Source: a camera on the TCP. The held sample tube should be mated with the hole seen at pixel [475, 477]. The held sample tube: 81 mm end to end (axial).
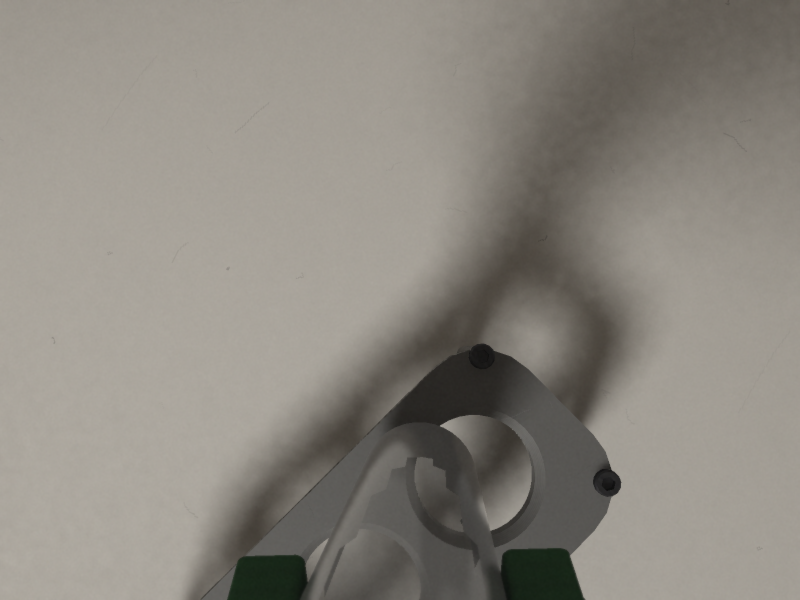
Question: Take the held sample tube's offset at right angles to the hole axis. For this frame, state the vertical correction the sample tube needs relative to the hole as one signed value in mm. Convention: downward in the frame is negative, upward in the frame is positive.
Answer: -1.7 mm
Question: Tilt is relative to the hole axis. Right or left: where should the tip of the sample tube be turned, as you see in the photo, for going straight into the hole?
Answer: left
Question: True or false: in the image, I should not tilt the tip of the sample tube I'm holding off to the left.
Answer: False
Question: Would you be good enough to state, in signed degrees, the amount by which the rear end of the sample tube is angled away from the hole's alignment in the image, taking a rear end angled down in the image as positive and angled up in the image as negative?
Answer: +4°
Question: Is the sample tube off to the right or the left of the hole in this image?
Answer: The left
